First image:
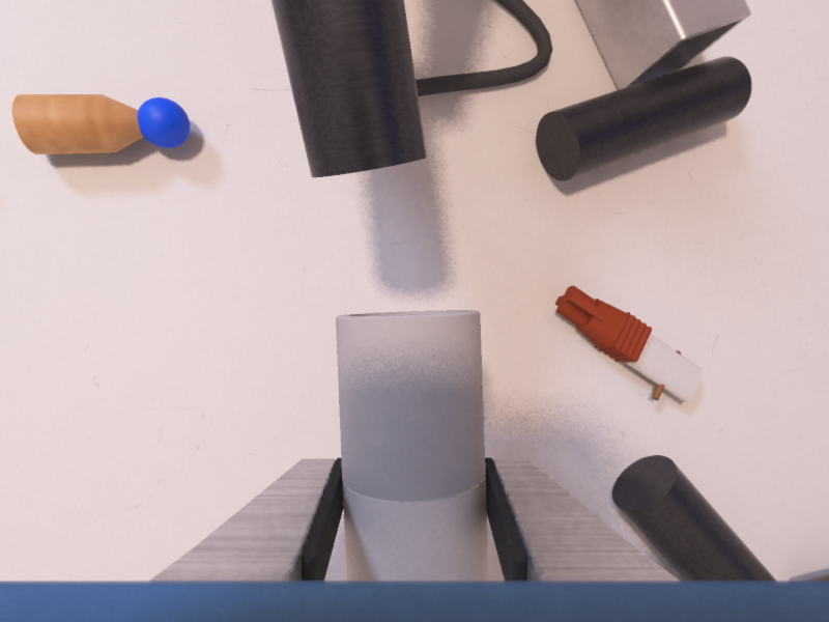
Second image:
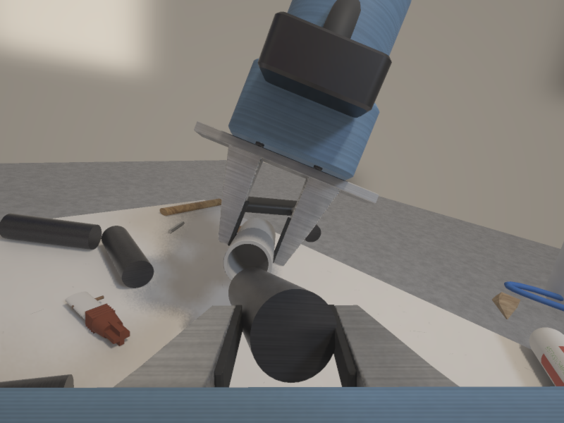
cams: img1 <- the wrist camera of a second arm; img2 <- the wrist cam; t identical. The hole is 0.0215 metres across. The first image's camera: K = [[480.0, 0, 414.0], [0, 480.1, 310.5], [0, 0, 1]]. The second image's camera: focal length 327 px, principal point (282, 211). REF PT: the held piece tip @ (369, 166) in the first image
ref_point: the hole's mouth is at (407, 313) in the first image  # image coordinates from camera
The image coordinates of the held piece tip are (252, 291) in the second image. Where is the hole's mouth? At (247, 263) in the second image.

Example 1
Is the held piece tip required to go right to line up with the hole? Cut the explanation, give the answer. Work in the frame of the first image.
yes
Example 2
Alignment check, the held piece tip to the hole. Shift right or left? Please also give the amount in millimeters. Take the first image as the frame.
right, 5.9 mm
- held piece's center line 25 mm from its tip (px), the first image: (340, 9)
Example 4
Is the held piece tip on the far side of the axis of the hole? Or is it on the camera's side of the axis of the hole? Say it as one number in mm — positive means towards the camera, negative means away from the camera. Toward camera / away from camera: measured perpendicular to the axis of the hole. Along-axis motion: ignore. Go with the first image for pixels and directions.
-2.0
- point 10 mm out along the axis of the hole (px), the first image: (405, 257)
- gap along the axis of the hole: 26.7 mm
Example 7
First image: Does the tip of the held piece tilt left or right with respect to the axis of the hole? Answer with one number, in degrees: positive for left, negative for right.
-8
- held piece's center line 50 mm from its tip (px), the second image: (277, 316)
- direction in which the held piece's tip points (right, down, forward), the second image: [-0.23, 0.09, 0.97]
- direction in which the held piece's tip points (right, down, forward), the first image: [0.16, 0.92, 0.35]
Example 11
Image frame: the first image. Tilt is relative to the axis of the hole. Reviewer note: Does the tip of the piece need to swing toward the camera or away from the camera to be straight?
The tip needs to swing 19° toward the camera.
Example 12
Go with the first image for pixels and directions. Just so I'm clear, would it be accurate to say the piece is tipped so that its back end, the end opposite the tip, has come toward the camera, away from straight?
Yes
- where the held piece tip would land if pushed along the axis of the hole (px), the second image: (257, 270)
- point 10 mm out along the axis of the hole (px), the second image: (245, 270)
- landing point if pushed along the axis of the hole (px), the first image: (375, 313)
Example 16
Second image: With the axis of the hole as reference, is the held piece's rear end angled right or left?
right
